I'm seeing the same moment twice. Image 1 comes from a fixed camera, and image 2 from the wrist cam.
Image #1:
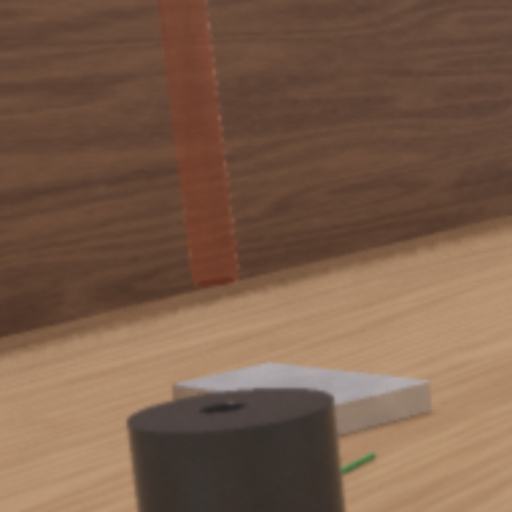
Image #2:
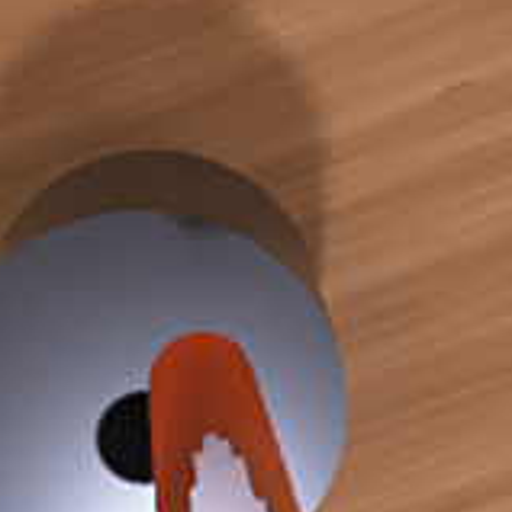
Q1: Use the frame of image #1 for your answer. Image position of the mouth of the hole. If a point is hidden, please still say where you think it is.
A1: x=222, y=407

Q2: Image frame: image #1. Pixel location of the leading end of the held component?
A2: x=216, y=282

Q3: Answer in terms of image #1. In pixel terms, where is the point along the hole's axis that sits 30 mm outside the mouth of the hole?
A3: x=210, y=296

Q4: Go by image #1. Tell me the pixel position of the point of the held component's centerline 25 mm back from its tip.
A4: x=204, y=184

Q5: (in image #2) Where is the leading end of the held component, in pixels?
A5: x=201, y=380

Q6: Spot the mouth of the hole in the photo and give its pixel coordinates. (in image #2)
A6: x=146, y=438

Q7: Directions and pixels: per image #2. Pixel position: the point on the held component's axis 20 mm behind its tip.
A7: x=209, y=422

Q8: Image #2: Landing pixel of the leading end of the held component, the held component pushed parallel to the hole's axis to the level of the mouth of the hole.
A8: x=201, y=308

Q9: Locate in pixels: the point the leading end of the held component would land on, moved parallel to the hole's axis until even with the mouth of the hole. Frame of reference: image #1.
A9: x=231, y=420

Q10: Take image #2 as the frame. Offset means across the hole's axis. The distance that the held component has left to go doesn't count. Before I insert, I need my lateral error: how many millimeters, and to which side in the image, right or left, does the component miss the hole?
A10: 6.3 mm, right

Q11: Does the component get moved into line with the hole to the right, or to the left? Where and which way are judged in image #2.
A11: left

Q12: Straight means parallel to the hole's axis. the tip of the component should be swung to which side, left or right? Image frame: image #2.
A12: right

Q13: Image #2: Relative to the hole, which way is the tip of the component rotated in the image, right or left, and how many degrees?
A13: Left, 2.2 degrees

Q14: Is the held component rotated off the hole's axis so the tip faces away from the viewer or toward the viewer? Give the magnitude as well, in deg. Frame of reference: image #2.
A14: 3.5 degrees away

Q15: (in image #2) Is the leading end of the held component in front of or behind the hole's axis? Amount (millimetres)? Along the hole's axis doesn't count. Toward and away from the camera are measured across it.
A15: 18.6 mm in front

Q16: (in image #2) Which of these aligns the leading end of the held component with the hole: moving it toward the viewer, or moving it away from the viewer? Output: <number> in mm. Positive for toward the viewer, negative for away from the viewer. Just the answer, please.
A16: -18.6

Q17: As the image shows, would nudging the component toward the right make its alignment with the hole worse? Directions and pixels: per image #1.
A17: Yes

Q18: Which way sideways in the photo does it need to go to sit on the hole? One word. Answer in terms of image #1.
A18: left

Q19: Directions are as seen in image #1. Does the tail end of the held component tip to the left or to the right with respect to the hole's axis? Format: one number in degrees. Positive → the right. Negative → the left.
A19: -0.5
